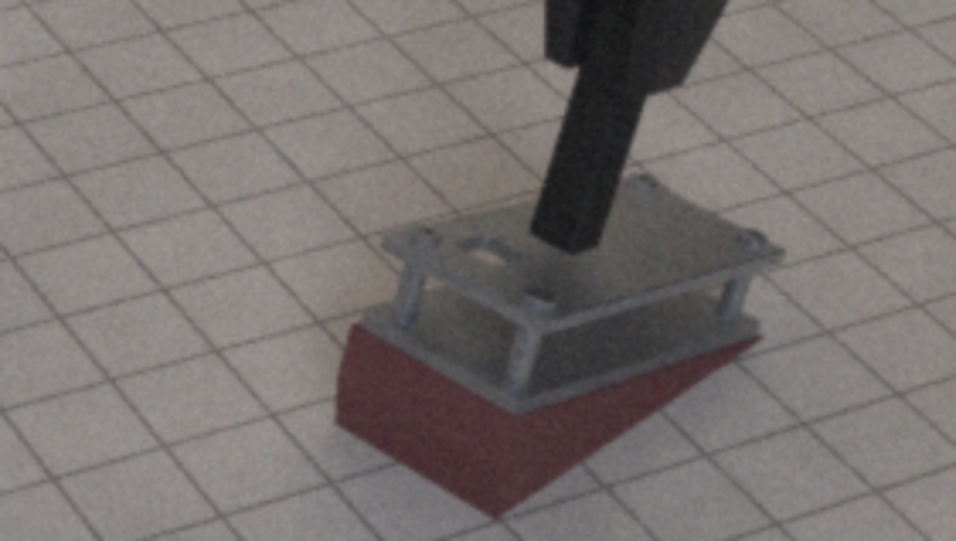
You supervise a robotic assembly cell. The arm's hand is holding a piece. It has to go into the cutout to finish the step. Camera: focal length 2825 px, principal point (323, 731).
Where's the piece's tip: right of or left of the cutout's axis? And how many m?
right, 0.013 m
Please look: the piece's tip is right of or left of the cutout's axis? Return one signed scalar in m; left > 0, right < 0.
-0.013
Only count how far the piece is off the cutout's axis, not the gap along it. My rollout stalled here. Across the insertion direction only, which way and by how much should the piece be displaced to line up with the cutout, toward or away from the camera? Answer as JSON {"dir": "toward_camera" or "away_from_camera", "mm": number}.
{"dir": "toward_camera", "mm": 5}
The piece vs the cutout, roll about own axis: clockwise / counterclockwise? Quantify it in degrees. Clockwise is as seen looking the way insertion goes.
Can't tell exactly from this view: somewhere between 3° clockwise and 26° counterclockwise. I'd look again from closer, or from another side.
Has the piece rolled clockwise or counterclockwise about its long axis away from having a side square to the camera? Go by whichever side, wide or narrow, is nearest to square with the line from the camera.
clockwise
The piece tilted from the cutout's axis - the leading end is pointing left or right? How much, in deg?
left, 1°
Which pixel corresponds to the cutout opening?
(491, 250)
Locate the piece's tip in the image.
(563, 239)
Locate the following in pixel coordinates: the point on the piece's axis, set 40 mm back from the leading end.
(625, 43)
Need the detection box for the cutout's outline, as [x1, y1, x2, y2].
[451, 233, 531, 267]
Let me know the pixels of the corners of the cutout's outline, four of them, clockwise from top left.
(451, 242), (486, 233), (531, 257), (496, 267)
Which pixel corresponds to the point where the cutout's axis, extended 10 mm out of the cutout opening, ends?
(504, 202)
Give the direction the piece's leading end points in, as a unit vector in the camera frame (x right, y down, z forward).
[-0.24, 0.81, 0.53]
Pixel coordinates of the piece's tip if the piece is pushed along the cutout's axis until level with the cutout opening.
(557, 259)
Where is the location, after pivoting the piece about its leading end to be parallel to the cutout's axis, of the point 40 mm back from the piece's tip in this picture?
(621, 41)
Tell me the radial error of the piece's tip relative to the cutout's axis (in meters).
0.014 m
